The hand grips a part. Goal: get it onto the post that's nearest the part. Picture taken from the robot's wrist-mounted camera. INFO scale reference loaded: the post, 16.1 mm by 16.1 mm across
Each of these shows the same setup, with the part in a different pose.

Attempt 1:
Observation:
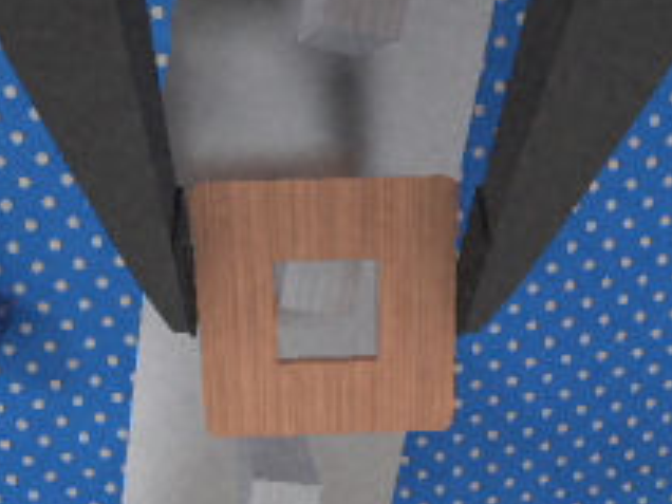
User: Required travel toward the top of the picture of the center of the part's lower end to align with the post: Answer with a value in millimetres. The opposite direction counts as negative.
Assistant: 5.2
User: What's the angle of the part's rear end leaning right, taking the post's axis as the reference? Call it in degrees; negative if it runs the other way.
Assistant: -6.3
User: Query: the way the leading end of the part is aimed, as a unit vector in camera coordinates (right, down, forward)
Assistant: [0.00, -0.31, 0.95]

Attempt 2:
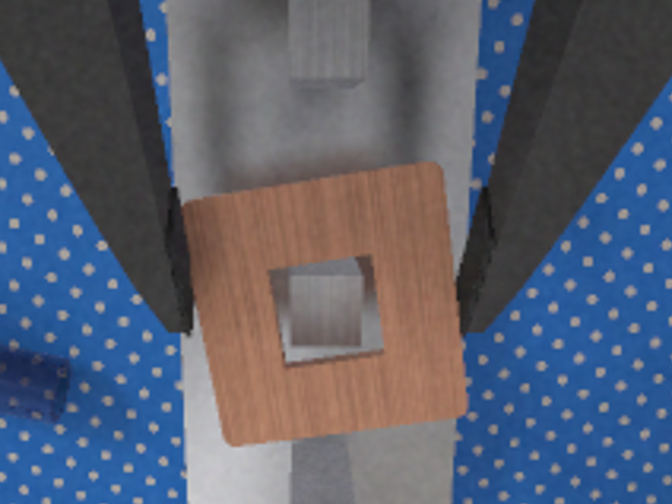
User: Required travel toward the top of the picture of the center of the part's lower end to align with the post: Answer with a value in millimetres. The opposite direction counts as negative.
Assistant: -3.5
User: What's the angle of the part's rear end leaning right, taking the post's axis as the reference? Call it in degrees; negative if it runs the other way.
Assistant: -3.1
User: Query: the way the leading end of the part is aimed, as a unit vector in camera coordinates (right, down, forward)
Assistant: [0.05, -0.32, 0.95]

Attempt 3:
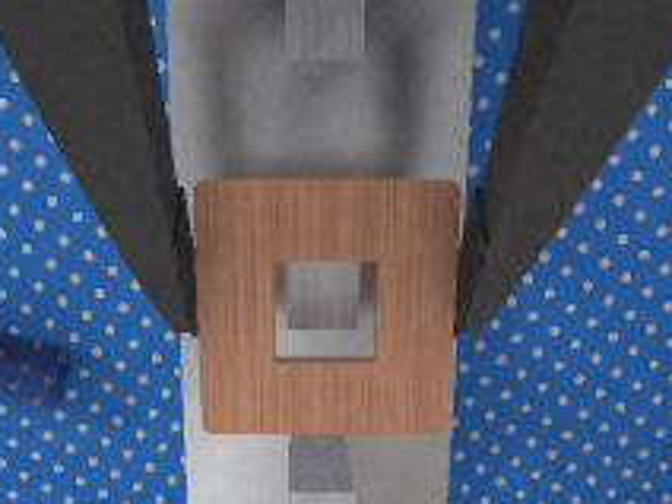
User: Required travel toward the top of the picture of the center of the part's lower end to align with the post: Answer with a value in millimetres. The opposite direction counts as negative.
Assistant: 0.0
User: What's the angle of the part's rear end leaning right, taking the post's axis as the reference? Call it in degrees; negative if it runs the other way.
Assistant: 0.0
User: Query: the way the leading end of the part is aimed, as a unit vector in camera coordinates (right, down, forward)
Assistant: [0.00, -0.31, 0.95]

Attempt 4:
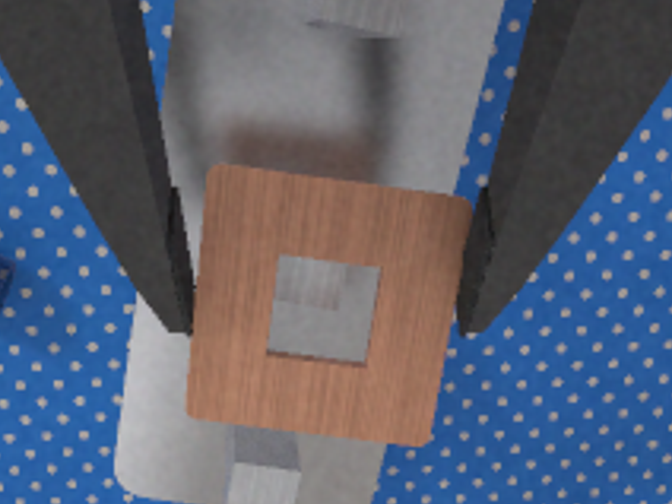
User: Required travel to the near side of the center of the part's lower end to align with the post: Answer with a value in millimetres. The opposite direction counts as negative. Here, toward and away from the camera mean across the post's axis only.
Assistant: 5.6
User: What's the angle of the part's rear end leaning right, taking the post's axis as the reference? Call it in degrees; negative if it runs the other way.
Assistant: -2.0
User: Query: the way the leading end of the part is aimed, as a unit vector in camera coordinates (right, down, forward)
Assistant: [0.00, -0.31, 0.95]

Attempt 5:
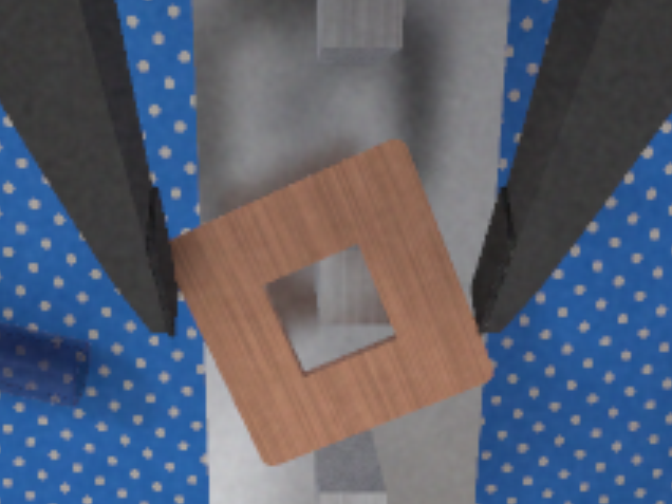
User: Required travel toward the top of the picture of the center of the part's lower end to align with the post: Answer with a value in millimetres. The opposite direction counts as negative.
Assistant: 2.1
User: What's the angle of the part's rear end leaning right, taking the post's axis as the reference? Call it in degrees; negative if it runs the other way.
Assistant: -3.0
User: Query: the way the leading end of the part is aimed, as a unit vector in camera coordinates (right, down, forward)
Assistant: [0.05, -0.29, 0.95]

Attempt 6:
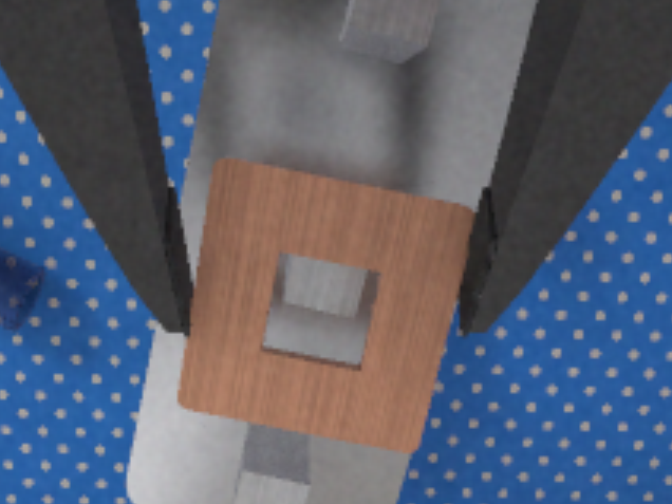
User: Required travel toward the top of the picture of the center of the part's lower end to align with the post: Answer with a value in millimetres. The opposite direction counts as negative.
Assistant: 5.4
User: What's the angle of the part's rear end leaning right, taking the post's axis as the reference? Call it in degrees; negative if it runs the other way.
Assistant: -2.8
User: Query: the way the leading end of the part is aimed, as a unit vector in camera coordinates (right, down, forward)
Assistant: [0.05, -0.31, 0.95]
